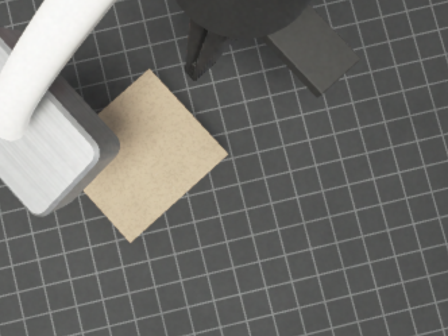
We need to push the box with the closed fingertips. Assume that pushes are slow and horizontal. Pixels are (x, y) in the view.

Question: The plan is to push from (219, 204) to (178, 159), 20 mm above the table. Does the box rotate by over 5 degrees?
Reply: Yes
